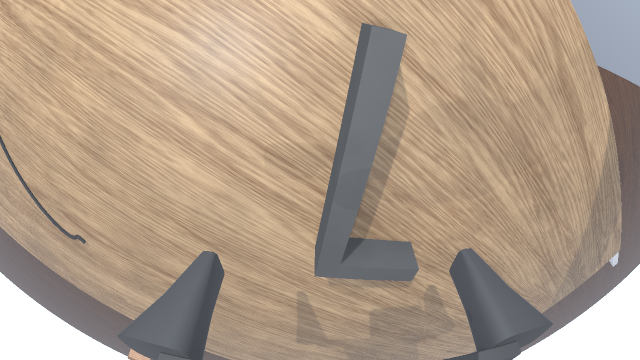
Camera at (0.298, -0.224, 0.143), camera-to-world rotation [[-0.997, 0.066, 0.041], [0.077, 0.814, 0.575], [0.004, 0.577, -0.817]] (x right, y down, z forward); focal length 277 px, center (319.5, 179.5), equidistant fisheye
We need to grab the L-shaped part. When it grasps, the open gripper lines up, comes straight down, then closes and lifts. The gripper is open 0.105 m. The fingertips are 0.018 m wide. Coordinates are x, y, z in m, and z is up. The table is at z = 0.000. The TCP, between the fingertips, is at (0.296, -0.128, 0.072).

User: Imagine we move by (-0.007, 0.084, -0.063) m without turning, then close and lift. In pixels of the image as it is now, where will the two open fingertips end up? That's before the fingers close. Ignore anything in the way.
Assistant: (282, 264) and (410, 262)

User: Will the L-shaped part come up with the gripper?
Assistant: No

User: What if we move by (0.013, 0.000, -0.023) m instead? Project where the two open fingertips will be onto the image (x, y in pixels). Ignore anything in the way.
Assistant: (208, 227) and (415, 228)

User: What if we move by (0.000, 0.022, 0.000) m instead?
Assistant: (235, 290) and (442, 286)

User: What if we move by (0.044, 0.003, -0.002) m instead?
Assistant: (148, 261) and (360, 273)

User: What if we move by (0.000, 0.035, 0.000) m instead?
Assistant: (243, 303) and (436, 299)
